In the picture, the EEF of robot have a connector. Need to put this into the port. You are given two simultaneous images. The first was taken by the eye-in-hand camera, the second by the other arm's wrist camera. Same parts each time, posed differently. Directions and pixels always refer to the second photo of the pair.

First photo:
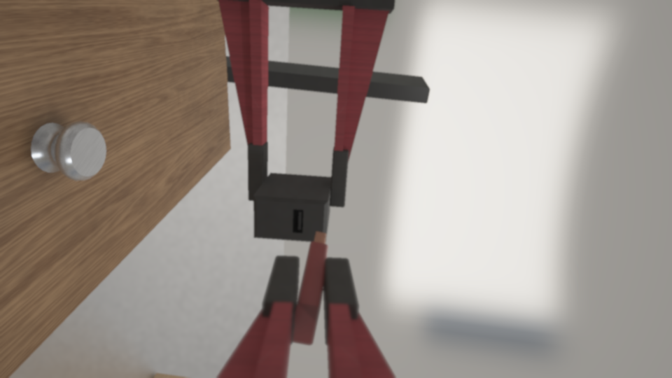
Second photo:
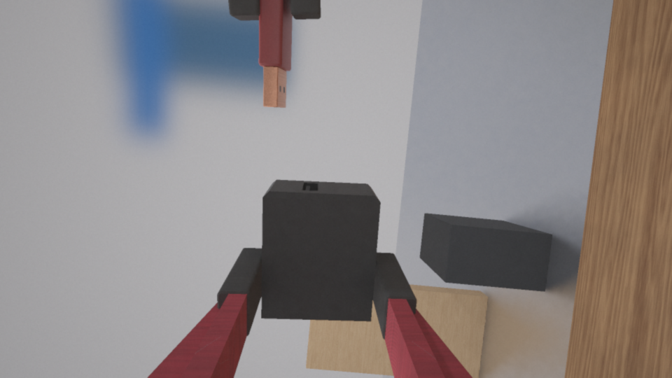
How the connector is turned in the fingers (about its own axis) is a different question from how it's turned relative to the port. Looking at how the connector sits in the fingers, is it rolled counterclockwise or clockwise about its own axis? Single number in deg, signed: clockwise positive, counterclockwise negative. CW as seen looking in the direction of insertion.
7.0

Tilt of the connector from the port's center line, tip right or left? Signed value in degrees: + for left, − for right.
0.0
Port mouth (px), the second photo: (310,186)
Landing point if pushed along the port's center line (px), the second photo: (273,185)
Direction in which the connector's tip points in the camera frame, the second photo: [-0.05, 0.98, 0.21]

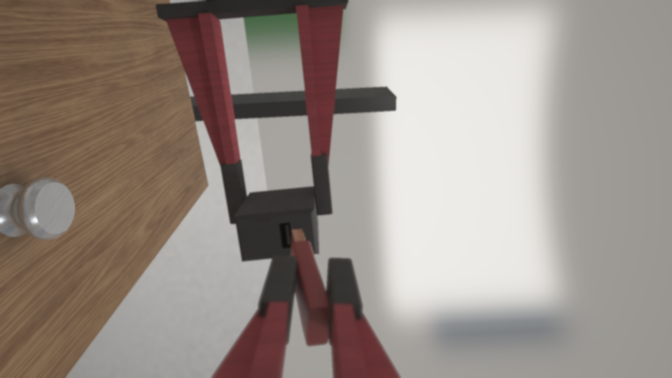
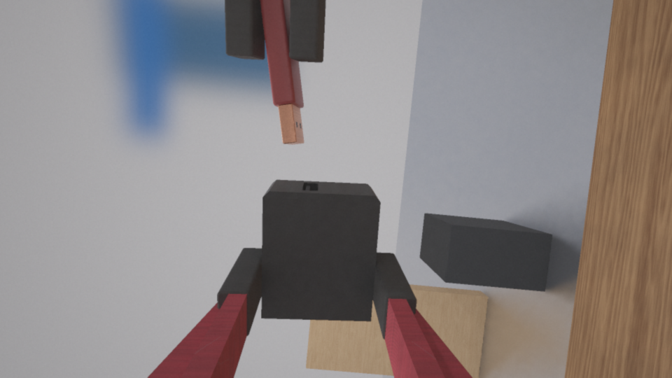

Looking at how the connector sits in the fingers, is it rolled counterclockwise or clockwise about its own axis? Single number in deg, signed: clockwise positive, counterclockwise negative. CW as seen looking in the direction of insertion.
0.6

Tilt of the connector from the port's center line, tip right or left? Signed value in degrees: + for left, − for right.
-8.8
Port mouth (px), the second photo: (310,186)
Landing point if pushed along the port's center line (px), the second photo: (292,187)
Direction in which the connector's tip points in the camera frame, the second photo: [0.11, 0.99, 0.09]

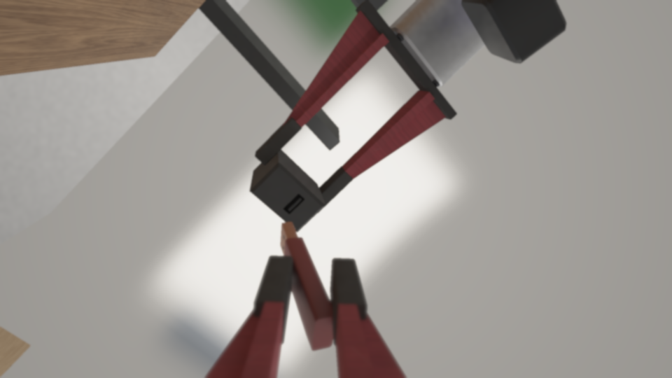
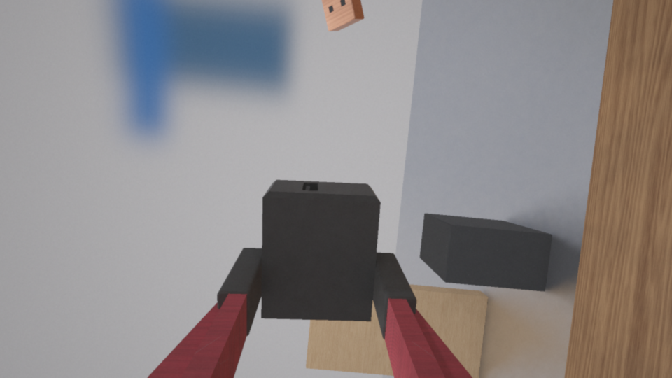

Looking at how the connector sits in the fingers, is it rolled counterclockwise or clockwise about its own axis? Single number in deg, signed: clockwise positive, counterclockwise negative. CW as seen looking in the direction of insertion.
3.0

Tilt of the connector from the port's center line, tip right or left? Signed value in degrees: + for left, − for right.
-16.3
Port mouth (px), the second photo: (310,186)
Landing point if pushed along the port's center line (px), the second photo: (337,188)
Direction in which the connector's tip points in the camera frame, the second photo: [0.23, 0.95, 0.20]
